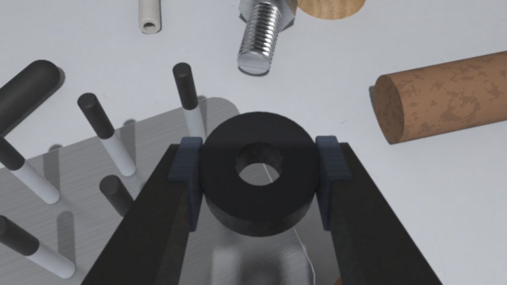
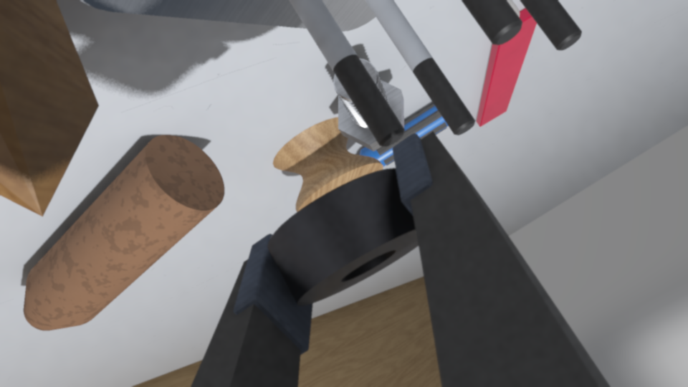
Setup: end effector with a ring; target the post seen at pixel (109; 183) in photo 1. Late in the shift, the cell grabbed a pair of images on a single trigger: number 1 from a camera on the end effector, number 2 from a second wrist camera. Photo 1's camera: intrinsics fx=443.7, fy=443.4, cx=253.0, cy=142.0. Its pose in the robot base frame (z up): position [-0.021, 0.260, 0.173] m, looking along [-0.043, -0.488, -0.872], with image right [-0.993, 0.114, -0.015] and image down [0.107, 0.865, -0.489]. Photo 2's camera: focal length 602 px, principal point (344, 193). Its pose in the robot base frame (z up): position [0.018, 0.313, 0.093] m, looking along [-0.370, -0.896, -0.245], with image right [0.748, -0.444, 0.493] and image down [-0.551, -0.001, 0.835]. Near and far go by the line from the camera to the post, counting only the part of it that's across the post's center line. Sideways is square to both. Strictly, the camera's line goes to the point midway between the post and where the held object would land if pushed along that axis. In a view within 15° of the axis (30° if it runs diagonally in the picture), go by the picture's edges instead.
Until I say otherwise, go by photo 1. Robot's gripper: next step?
Move the ring 0.037 m left and 0.021 m away from the camera. Then slide it straight on.
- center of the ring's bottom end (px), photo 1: (259, 182)
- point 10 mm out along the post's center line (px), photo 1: (98, 168)
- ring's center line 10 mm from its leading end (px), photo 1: (259, 166)
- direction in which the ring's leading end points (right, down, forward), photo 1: [0.00, 0.48, 0.88]
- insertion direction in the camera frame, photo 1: [0.02, 0.49, 0.87]
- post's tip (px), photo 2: (509, 35)
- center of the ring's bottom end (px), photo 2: (337, 210)
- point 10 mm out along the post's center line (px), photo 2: (541, 79)
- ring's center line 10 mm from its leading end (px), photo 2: (363, 257)
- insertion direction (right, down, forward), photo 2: [-0.49, -0.83, 0.25]
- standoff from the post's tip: 0.010 m
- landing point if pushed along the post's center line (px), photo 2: (311, 167)
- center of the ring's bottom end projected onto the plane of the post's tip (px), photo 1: (259, 197)
